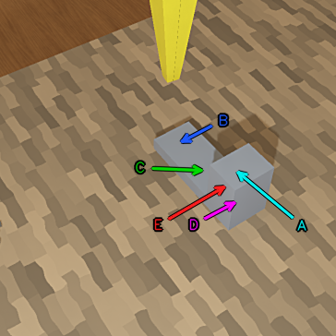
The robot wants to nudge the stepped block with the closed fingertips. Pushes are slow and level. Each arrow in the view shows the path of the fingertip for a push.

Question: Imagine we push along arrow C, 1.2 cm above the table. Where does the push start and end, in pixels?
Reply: From (152, 168) to (201, 170)

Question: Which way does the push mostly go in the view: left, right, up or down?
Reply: right

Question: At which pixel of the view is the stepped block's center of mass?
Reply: (222, 177)

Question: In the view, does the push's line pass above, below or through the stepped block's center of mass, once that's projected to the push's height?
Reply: Above it

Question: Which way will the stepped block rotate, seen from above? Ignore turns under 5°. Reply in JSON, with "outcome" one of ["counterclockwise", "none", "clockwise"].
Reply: {"outcome": "clockwise"}
